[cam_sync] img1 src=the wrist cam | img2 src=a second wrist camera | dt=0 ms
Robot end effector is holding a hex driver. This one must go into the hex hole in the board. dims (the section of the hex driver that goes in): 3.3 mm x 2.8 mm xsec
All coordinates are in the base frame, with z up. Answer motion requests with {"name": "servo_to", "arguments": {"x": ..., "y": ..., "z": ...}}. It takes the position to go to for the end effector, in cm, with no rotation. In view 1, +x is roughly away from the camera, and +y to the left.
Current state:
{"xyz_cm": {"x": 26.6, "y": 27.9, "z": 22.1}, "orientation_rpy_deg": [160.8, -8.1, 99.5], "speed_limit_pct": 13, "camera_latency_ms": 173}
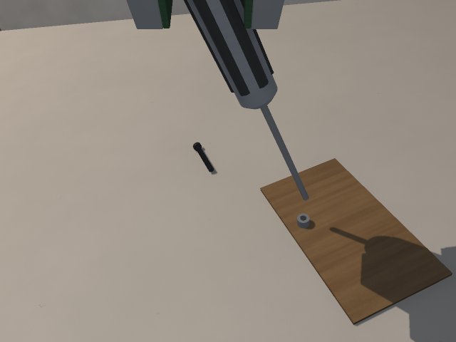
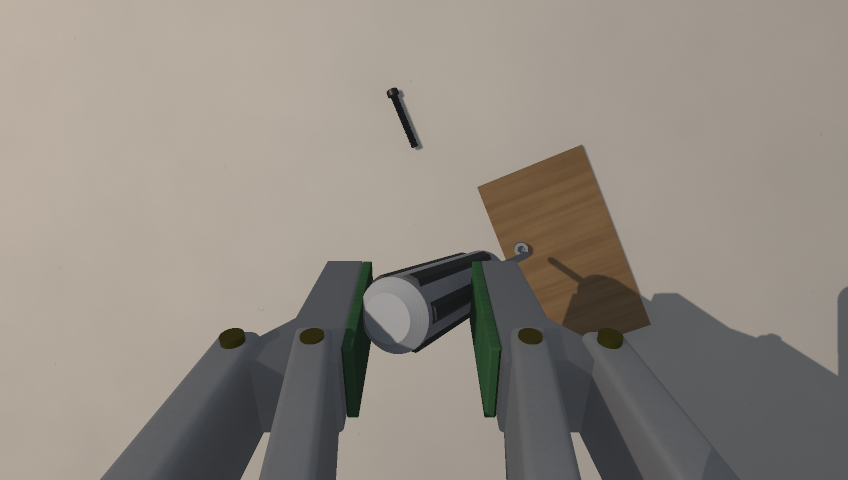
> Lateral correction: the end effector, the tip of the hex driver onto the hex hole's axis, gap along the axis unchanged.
{"name": "servo_to", "arguments": {"x": 26.6, "y": 28.1, "z": 22.1}}

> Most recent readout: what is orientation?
[160.8, -8.1, 99.5]
